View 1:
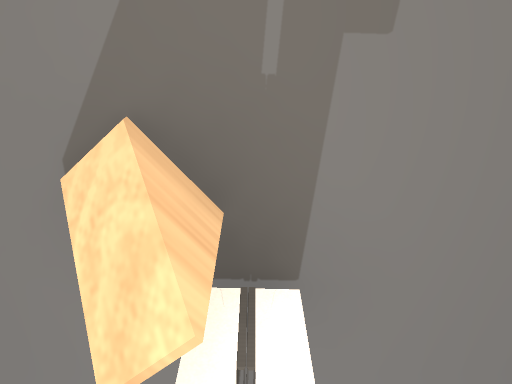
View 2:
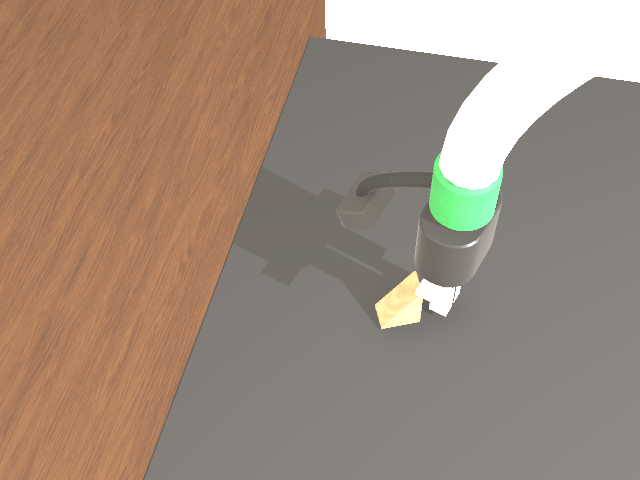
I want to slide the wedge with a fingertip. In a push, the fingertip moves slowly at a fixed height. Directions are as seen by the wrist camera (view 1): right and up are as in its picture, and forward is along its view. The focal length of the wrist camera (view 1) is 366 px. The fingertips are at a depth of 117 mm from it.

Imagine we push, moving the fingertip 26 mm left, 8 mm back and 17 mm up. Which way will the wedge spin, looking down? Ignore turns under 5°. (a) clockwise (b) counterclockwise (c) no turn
a

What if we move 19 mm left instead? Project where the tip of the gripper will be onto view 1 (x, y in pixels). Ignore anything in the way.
(187, 308)

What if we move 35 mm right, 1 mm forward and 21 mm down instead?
(357, 372)
